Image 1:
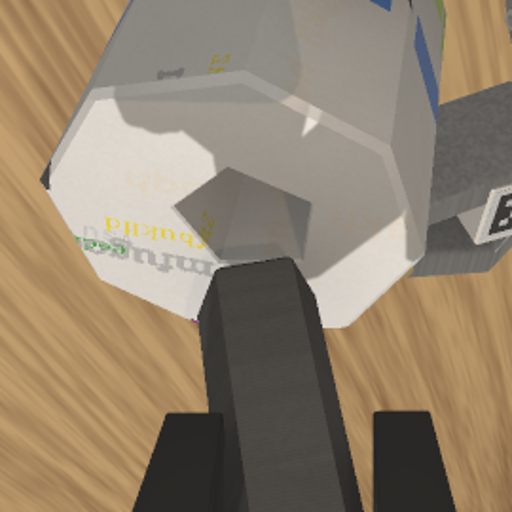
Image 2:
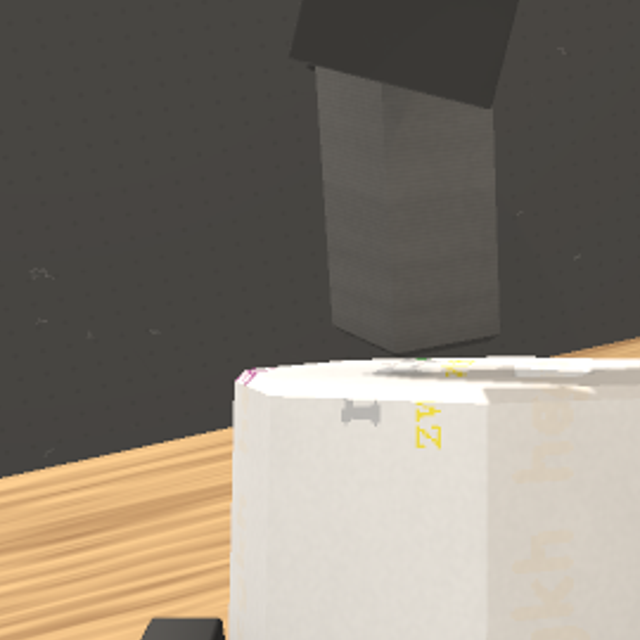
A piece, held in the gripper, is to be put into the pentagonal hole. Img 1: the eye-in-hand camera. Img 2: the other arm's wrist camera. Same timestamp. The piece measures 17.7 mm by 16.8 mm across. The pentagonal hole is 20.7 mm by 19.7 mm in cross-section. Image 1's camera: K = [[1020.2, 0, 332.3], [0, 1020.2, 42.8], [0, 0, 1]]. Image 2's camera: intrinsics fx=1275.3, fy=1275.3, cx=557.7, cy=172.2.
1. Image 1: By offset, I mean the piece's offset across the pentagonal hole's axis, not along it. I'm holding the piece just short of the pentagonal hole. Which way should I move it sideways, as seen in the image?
Left.
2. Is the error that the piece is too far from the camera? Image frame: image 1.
Yes
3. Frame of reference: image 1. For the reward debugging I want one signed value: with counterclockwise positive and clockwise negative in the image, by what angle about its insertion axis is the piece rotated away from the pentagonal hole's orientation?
25°
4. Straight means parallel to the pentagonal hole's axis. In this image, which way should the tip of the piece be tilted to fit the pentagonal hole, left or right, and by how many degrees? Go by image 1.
Right, 20 degrees
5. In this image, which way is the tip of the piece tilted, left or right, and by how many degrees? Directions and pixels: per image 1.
Left, 20 degrees
